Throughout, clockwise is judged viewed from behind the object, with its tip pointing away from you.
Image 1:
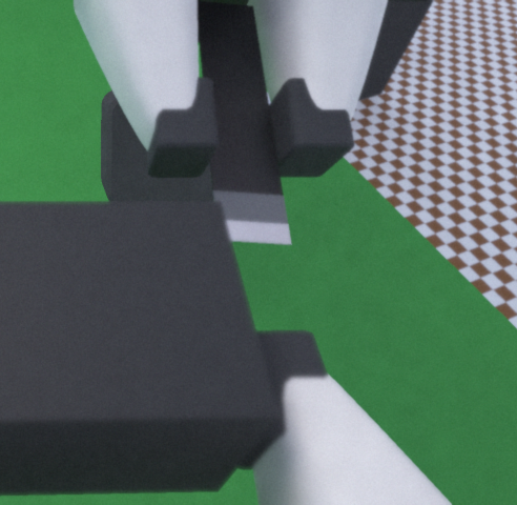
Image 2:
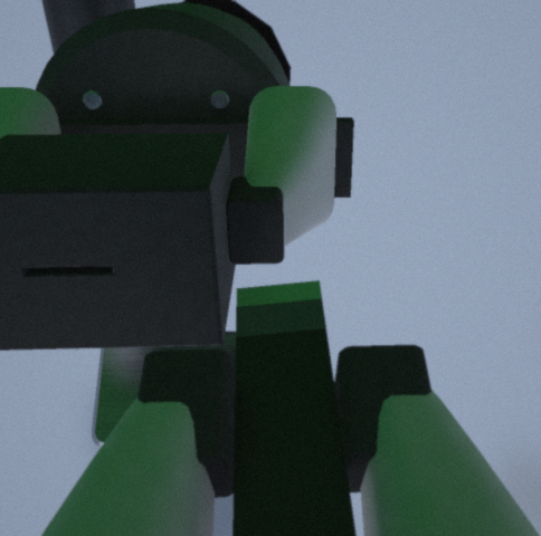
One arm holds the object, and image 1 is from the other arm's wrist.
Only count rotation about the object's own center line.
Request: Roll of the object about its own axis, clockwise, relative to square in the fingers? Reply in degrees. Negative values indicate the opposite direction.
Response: -3.9

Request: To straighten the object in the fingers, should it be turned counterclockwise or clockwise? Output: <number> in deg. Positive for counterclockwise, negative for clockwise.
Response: -3.9
